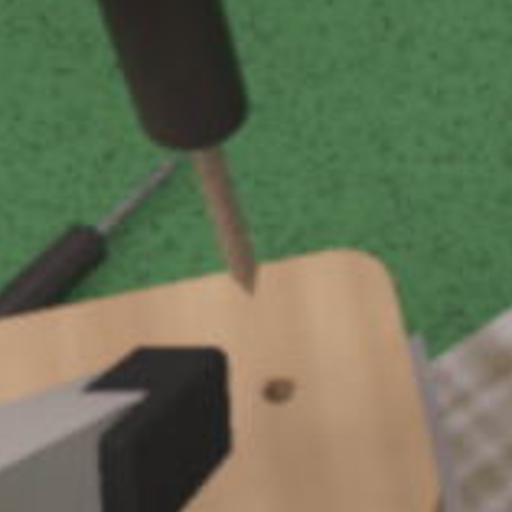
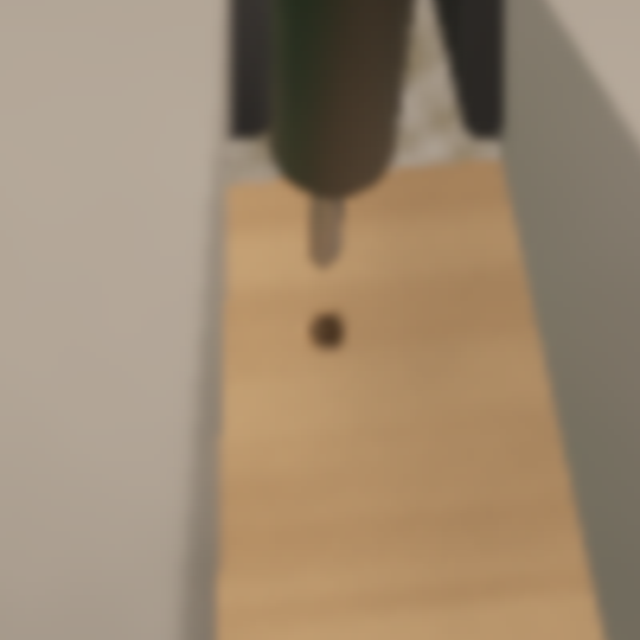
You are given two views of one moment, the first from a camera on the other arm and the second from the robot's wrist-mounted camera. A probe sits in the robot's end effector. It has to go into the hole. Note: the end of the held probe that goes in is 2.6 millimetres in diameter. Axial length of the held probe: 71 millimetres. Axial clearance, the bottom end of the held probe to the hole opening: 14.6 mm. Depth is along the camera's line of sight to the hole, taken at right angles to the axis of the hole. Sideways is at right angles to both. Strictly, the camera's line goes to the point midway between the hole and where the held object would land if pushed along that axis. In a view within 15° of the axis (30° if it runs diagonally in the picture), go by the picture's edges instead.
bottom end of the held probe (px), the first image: (251, 295)
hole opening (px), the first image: (278, 387)
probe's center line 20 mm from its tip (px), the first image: (207, 152)
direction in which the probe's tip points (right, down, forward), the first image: [-0.03, 0.61, 0.79]
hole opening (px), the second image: (326, 329)
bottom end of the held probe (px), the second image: (322, 268)
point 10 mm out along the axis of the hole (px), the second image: (324, 288)
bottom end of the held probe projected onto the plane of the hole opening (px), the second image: (325, 329)
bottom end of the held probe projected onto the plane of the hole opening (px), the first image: (278, 386)

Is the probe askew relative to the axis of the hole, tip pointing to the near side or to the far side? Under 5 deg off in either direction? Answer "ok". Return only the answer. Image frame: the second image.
ok

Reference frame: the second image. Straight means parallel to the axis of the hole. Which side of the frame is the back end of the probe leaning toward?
Right

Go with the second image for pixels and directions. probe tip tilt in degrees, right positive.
-2.4

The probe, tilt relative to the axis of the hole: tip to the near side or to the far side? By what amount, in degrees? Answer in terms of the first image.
2.4 deg to the far side
